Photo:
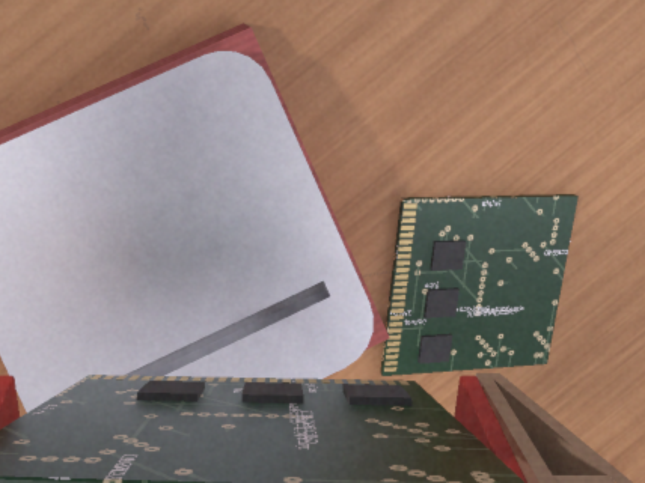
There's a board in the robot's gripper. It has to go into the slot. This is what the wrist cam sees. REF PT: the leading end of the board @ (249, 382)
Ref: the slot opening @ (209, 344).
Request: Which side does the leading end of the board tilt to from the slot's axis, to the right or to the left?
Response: right
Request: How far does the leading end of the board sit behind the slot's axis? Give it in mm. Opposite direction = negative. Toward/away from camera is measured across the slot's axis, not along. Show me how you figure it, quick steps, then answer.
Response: Leading end at (249, 382), slot at (209, 344)
Gap along the axis ≈ 32.3 mm
Pushed straight in, it lands at (234, 320)
Its miss has a component of 18.5 px toward the viewer
Scale that way ≈ 4.8 px/mm
Offset = 18.5 / 4.8 = 3.9 mm
Answer: -3.9
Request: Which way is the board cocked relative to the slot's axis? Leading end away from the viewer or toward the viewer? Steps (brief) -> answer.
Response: If it were straight, the board would be seen about 22° from end-on
It's seen about 10° from end-on
Its tail end leans 22 - 10 = 12° toward the viewer, so its leading end points away from the viewer
Answer: away
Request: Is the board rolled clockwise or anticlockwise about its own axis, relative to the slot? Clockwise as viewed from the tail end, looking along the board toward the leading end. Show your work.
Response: Across its leading end, its midline runs from (93, 379) to (410, 385)
Matched to the slot, that would run from (104, 450) to (392, 315)
So it's rolled about 25° clockwise
Answer: clockwise
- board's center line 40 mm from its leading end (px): (231, 455)
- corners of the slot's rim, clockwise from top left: (85, 393), (323, 280), (330, 296), (93, 409)
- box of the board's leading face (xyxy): [92, 374, 410, 391]
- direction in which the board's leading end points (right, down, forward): [0.06, 0.20, 0.98]
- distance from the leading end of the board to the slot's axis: 7.0 mm
